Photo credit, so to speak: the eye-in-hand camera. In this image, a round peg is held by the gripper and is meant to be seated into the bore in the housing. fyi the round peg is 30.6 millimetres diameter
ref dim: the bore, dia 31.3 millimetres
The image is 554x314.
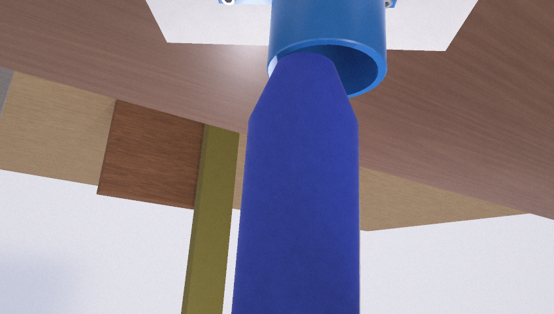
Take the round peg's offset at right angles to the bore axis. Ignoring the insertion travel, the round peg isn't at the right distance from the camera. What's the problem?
It's too close to the camera.
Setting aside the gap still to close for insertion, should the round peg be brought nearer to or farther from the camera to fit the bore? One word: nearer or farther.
farther
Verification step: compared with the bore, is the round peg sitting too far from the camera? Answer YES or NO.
NO
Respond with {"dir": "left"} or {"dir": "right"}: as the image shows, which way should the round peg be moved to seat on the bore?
{"dir": "right"}
